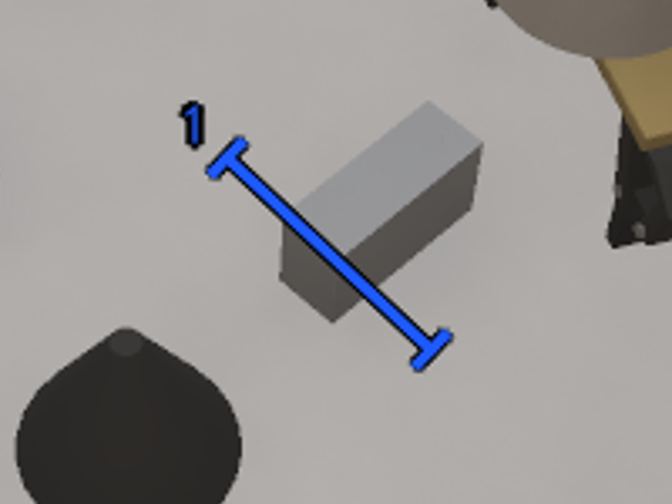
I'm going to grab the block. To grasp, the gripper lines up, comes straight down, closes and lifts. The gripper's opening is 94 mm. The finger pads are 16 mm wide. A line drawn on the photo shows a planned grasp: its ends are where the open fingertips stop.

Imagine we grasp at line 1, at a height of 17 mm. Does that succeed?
Yes.
